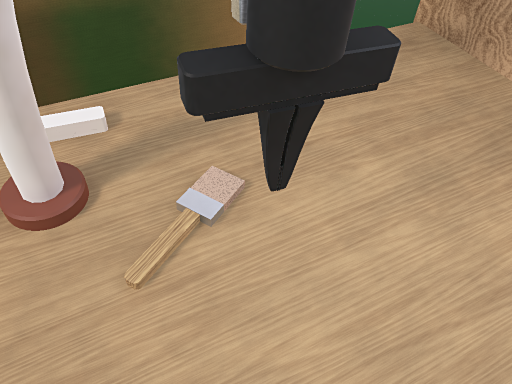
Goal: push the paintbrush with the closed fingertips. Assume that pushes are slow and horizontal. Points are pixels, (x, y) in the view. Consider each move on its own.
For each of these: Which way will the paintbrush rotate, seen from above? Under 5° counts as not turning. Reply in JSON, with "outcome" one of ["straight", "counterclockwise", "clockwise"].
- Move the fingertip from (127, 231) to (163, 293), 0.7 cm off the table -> {"outcome": "counterclockwise"}
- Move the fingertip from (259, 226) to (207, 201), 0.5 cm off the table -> {"outcome": "counterclockwise"}
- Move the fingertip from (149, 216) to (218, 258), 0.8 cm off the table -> {"outcome": "counterclockwise"}
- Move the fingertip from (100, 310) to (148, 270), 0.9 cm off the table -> {"outcome": "straight"}
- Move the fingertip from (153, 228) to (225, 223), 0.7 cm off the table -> {"outcome": "counterclockwise"}
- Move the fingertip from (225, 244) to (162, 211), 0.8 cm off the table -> {"outcome": "clockwise"}
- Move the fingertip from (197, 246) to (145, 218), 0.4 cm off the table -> {"outcome": "clockwise"}
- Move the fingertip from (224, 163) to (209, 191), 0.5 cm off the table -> {"outcome": "straight"}
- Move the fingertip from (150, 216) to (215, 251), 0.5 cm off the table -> {"outcome": "counterclockwise"}
